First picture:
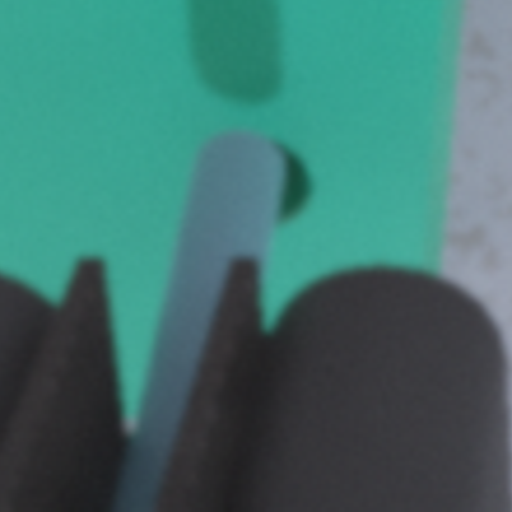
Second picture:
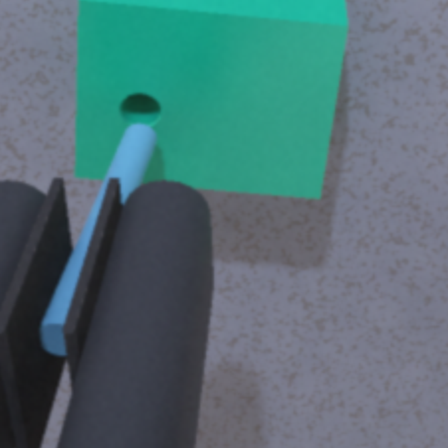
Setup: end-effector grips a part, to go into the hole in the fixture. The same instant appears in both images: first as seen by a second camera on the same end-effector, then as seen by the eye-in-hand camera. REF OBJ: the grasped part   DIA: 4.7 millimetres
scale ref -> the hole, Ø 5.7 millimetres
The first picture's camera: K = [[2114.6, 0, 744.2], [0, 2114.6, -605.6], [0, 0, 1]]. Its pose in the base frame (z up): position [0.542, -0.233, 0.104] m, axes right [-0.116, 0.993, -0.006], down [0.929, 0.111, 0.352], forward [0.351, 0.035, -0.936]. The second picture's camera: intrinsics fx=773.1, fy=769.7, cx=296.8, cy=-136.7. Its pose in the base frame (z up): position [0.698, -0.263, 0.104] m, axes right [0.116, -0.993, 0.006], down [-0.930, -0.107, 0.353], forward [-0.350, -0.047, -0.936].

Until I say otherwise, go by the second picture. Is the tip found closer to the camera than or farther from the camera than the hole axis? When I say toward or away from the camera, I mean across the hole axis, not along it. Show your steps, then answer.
The second picture: tip at [140, 137], hole at [140, 110]
The first picture: tip at [238, 167], hole at [256, 183]
Let g be the gap along the axis, d the offset away from the second picture's camera, and s the offset to the right in the second picture
s ≈ 1.0 mm
In the second picture it looks 3.5 mm out along the axis: 0.64 g + 0.77 d - 0.01 s = 3.5
In the first picture it looks -0.5 mm out along the axis: 0.68 g - 0.74 d + 0.03 s = -0.5
Solving: g = 2.2 mm, d = 2.7 mm
Answer: farther
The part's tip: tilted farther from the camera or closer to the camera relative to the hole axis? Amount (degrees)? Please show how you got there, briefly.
Tip at [140, 137]
30 mm back along its center line: [62, 331]
If it were straight, that would be at [88, 331]
The difference has a component of 6.2 px farther from the camera
At about 6.78 px/mm, that's 6.2 / 6.78 = 0.9 mm
Its back end leans asin(0.9 / 30) = 2° that way, so its tip points closer to the camera
Answer: 2° closer
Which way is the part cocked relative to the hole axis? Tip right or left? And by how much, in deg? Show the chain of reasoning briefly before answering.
Tip at [140, 137]
30 mm back along its center line: [62, 331]
If it were straight, that would be at [88, 331]
The difference has a component of 25.3 px left
At about 9.56 px/mm, that's 25.3 / 9.56 = 2.6 mm
Its back end leans asin(2.6 / 30) = 5° that way, so its tip points right
Answer: 5° right
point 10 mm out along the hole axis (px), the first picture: [211, 326]
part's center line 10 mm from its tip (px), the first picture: [210, 311]
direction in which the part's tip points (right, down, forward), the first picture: [-0.09, -0.35, 0.93]
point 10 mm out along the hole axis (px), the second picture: [126, 160]
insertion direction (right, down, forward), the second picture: [-0.01, -0.35, 0.94]
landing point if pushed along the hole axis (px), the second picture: [143, 127]
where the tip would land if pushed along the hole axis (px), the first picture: [248, 139]
